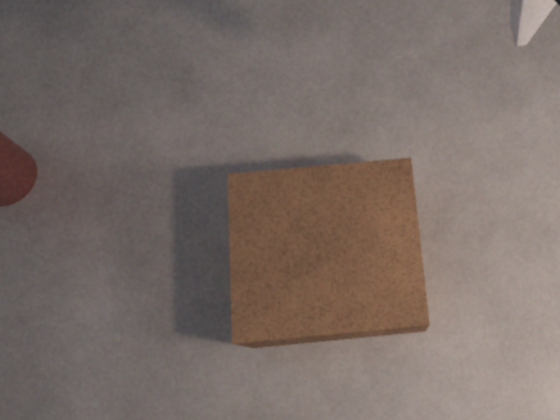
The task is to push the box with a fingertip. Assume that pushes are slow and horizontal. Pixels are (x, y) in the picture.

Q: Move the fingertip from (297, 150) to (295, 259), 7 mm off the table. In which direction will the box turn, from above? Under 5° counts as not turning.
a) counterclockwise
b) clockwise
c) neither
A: a
